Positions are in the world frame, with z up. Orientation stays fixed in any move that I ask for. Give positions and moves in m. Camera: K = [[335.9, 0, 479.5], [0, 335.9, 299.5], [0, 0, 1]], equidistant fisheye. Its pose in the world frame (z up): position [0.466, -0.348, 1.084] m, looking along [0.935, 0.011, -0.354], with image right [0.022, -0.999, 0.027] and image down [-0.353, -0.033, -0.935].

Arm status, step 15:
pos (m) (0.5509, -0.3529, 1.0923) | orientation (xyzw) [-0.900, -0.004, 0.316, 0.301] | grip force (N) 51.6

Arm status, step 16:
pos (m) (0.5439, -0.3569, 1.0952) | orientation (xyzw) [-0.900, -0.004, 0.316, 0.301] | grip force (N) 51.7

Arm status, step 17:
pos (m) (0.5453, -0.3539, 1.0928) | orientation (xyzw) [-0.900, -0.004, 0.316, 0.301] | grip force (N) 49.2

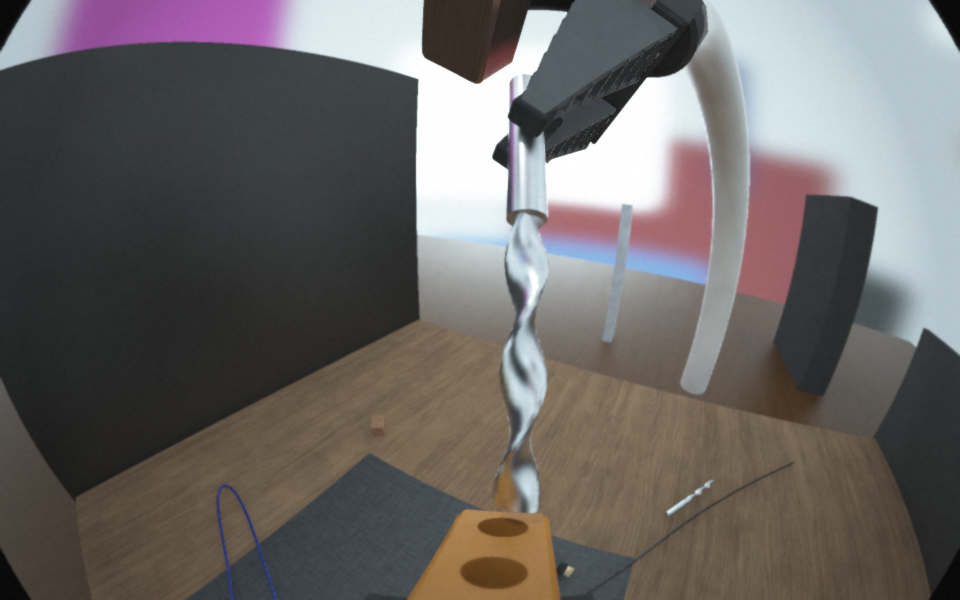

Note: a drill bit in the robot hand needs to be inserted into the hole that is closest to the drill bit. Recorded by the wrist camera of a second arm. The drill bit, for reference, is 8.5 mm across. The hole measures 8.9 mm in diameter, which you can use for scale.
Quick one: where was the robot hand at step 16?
(0.5439, -0.3569, 1.0952)

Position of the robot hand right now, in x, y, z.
(0.5453, -0.3539, 1.0928)

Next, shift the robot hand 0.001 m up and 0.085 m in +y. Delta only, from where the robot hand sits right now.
(0.0000, 0.0850, 0.0010)
